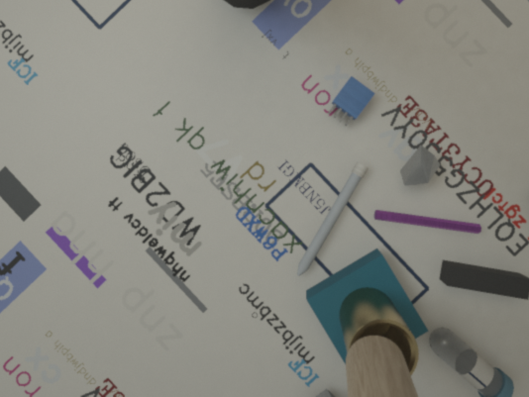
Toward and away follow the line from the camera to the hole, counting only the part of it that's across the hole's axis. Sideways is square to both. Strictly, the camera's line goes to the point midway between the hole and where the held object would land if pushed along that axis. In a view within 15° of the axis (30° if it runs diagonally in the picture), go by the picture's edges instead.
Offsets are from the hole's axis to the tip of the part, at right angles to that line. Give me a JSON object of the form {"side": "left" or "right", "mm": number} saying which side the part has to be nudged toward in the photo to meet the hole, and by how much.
{"side": "right", "mm": 6.2}
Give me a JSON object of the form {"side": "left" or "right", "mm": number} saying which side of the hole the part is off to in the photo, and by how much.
{"side": "left", "mm": 6.2}
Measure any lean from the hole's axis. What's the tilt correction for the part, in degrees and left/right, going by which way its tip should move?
4.2° left
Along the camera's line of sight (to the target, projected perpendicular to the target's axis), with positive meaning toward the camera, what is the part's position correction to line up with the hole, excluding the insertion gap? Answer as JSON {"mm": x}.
{"mm": -2.4}
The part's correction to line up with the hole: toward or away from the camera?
Away
